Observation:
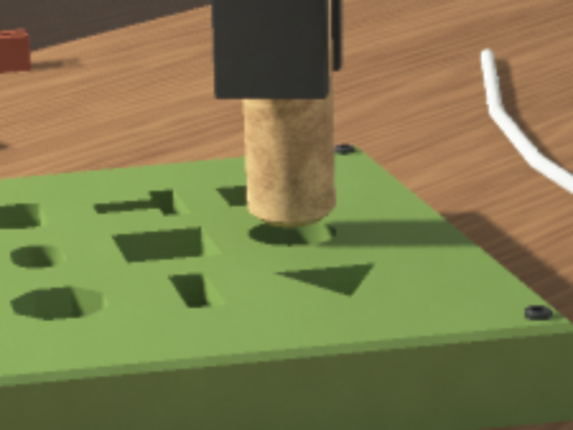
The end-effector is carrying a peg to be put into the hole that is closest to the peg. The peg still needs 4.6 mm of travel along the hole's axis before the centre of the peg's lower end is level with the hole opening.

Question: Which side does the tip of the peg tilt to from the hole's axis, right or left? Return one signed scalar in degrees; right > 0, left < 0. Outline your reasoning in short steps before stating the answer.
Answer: Tip at [292, 214]
20 mm back along its center line: [288, 123]
If it were straight, that would be at [290, 120]
The difference has a component of 1.5 px left
At about 5.03 px/mm, that's 1.5 / 5.03 = 0.3 mm
Its top leans asin(0.3 / 20) = 1° that way, so its tip points right
=> 1
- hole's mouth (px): [292, 232]
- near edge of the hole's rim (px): [292, 246]
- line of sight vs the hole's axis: 72°
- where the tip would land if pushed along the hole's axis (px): [292, 235]
